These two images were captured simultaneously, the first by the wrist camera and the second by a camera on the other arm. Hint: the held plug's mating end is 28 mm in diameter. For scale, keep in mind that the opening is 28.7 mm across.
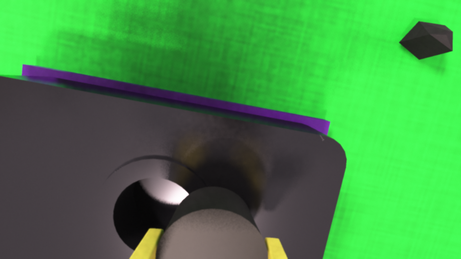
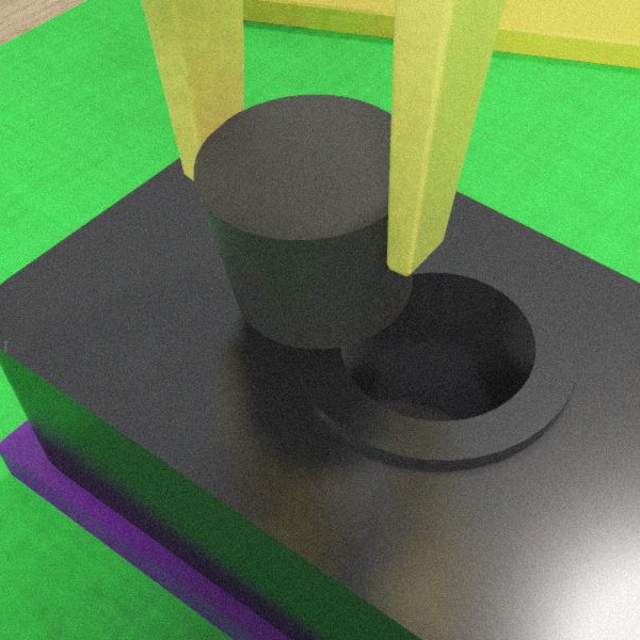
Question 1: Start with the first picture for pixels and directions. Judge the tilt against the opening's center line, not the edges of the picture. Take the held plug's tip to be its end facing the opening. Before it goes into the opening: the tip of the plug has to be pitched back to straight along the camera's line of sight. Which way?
Toward the lens

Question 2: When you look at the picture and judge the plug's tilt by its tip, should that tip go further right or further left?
The tip should go further right.

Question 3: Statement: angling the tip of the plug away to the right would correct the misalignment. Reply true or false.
true

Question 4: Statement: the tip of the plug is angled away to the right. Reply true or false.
false

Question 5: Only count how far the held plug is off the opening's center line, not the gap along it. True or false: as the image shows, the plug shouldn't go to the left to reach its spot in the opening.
False

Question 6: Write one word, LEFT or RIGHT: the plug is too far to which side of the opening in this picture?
RIGHT
